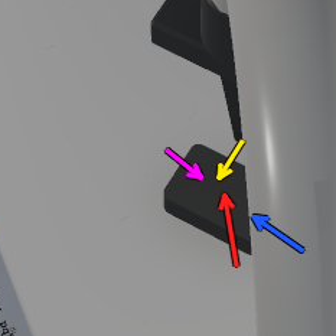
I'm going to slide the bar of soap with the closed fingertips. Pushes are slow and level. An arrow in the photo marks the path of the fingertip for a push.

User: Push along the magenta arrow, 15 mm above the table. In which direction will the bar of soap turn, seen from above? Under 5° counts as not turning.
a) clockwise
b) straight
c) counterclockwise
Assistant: b

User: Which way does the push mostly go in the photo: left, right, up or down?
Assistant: right
